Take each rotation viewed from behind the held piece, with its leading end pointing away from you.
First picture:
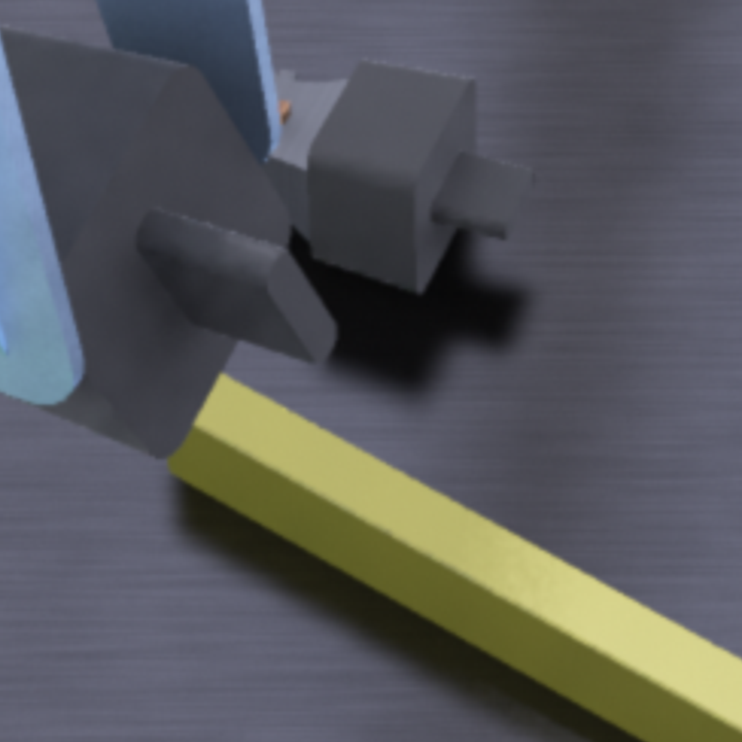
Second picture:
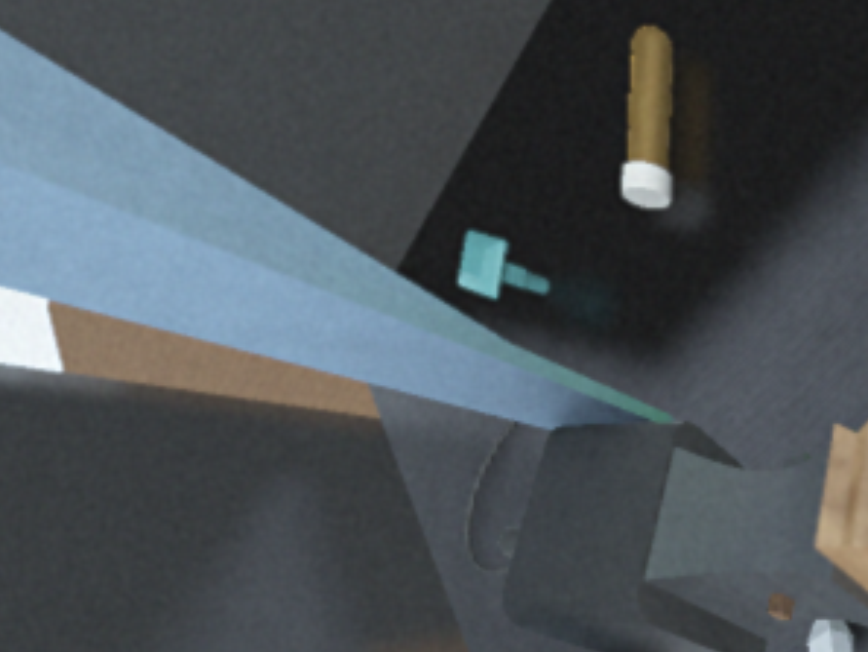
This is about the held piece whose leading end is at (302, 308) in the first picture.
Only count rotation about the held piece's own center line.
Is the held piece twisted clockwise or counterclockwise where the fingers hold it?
Clockwise

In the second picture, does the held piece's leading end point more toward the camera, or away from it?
Away
